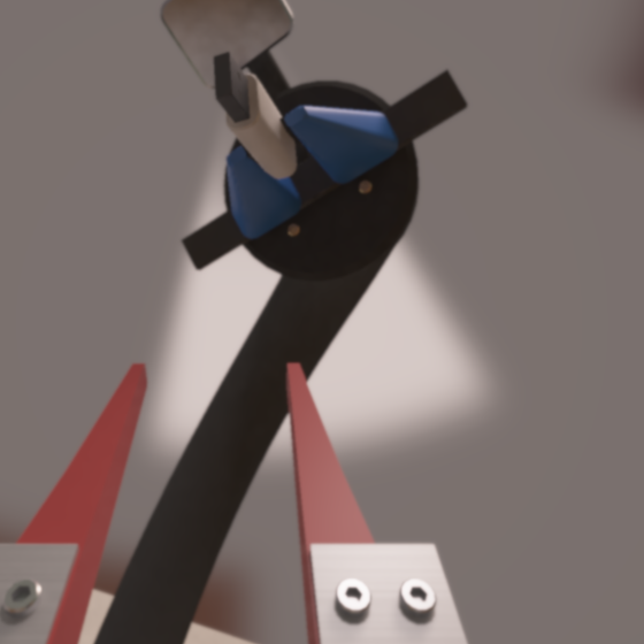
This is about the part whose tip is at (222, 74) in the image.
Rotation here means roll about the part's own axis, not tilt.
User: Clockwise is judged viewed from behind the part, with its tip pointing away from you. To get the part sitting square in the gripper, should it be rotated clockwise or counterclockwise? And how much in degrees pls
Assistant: 19.9° clockwise
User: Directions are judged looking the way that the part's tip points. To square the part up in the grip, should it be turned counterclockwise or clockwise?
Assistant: clockwise
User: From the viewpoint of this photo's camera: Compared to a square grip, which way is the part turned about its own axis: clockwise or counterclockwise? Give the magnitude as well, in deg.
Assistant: 19.9° clockwise
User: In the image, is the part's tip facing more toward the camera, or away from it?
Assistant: toward
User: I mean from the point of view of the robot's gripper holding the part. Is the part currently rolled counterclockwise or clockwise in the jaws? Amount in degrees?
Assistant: 19.9° counterclockwise
